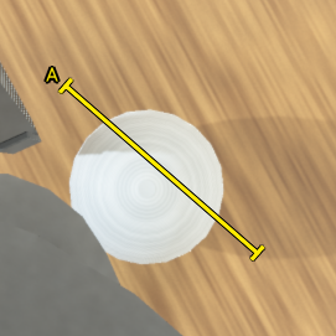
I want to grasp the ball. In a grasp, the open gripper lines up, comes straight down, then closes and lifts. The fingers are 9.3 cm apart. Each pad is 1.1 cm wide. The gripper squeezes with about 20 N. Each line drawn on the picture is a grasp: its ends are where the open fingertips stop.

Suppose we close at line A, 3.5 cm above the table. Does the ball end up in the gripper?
Yes
